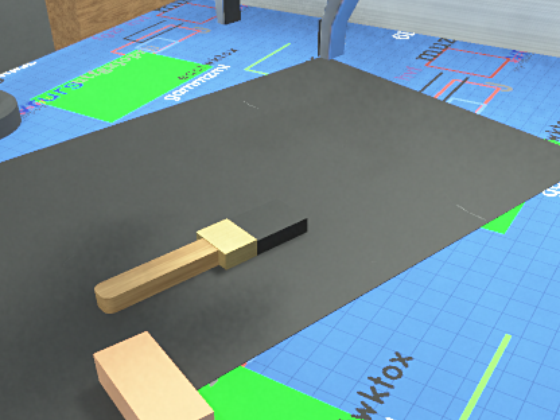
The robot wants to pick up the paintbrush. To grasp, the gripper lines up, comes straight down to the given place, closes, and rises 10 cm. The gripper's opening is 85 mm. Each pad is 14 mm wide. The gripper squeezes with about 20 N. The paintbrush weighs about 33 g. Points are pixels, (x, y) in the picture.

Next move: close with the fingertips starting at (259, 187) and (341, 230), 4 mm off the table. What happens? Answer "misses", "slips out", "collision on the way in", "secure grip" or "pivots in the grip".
misses
